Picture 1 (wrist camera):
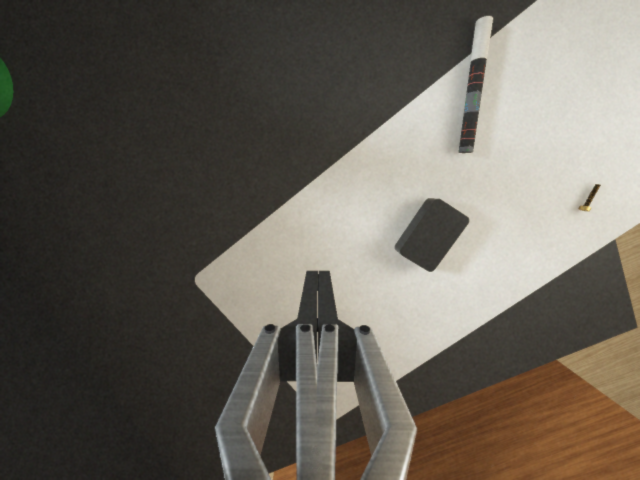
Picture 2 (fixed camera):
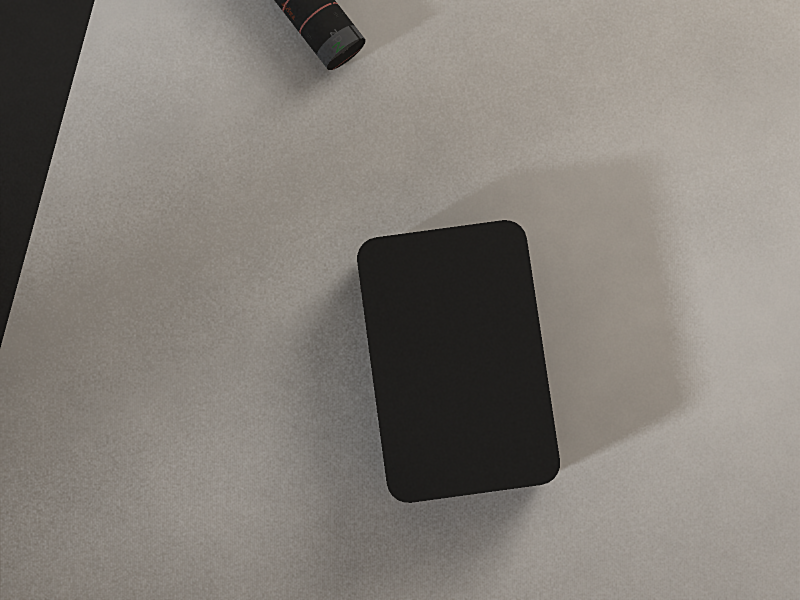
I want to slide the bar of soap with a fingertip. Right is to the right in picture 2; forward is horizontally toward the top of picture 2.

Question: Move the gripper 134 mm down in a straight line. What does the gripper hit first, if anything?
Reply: Nothing
